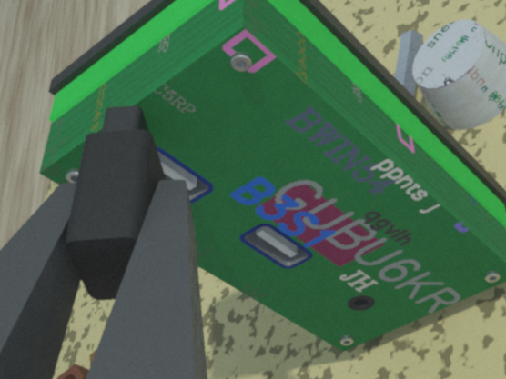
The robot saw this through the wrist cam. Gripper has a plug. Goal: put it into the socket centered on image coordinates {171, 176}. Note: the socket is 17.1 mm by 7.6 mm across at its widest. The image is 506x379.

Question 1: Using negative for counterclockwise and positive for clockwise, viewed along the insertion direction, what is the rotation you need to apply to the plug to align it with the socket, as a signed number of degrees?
-35.8°

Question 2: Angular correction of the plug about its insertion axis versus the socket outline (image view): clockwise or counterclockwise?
counterclockwise

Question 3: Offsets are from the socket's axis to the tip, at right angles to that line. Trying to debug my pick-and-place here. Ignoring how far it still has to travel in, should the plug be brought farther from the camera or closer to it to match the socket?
Farther

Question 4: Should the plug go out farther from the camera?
Yes

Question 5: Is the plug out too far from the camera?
No

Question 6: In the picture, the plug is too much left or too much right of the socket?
Too much left

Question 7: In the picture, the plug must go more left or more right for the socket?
More right
